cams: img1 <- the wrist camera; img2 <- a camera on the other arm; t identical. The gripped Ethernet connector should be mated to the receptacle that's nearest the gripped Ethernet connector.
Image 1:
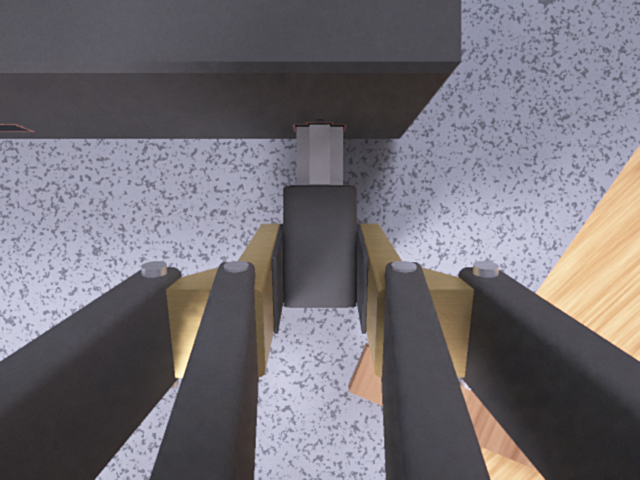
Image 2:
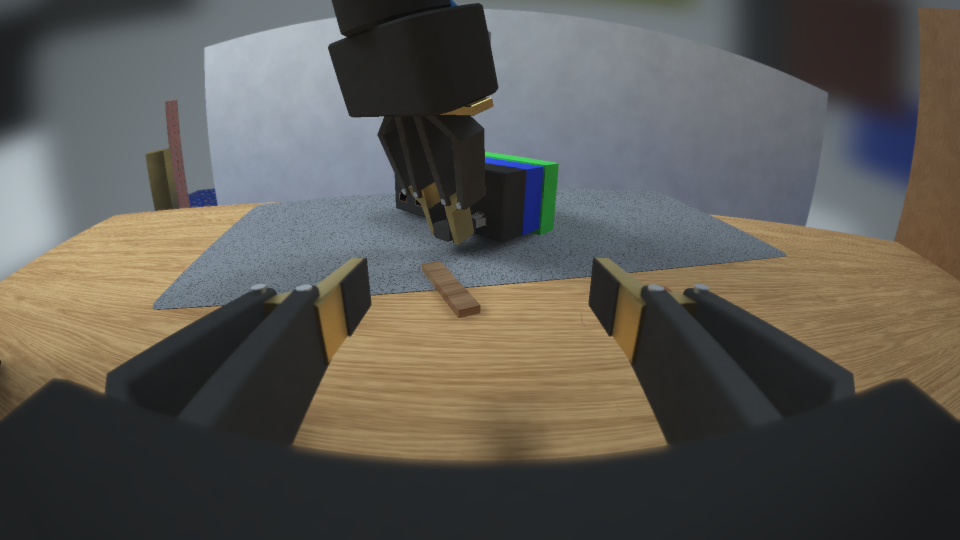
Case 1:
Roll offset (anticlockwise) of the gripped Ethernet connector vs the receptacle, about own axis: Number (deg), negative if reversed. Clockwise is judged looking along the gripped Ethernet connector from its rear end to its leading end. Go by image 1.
0.0
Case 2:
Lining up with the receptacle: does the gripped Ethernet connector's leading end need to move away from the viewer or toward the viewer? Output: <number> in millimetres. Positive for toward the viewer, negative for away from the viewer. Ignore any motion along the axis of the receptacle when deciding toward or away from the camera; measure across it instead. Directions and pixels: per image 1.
0.3
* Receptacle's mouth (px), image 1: (319, 128)
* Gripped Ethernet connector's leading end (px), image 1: (319, 129)
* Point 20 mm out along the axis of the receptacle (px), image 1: (319, 206)
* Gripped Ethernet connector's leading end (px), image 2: (480, 219)
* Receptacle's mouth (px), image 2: (480, 219)
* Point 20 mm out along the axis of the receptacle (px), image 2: (464, 224)
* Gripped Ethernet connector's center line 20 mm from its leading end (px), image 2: (464, 224)
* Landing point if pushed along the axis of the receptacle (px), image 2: (480, 219)
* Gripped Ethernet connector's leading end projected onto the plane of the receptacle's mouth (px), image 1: (319, 128)
